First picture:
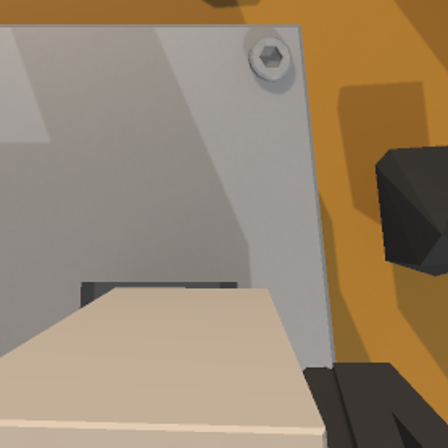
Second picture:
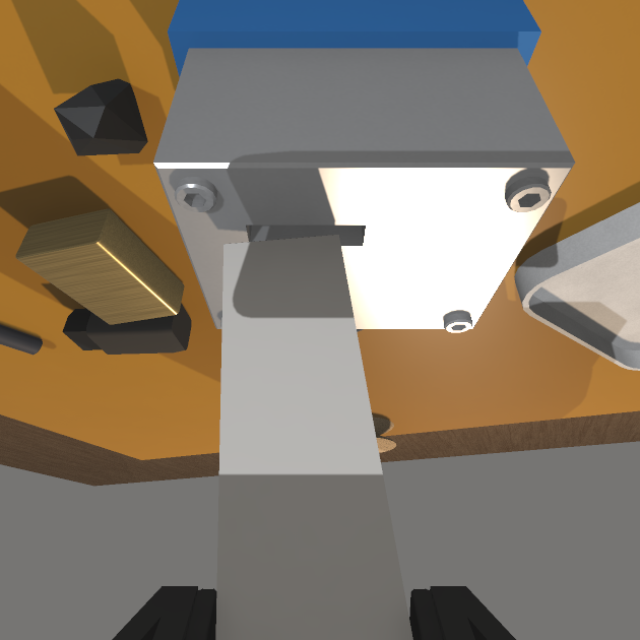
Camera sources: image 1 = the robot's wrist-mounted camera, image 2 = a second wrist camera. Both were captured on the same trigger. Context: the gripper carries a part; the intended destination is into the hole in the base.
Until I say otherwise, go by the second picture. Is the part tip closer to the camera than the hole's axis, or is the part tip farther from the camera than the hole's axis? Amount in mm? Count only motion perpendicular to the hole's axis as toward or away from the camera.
0 mm
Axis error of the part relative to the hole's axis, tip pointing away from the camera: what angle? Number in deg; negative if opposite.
1
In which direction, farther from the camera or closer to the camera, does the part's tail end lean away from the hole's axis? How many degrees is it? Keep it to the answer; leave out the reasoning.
1° closer
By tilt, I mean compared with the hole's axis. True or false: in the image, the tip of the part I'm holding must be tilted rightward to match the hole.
True
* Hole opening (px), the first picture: [159, 309]
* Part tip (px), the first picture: [191, 310]
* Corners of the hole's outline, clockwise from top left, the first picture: [81, 282], [237, 282], [240, 337], [79, 337]
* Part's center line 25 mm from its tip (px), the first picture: [177, 340]
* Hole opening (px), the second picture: [306, 235]
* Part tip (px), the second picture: [282, 247]
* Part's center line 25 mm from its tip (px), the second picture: [293, 386]
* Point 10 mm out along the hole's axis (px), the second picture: [305, 283]
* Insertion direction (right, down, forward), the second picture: [0.00, -0.80, 0.60]
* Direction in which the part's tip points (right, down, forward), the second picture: [-0.11, -0.78, 0.61]
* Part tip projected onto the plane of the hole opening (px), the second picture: [283, 236]
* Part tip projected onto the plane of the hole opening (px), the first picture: [190, 308]
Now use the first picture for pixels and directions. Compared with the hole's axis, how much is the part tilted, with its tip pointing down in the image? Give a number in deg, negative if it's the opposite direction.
-1
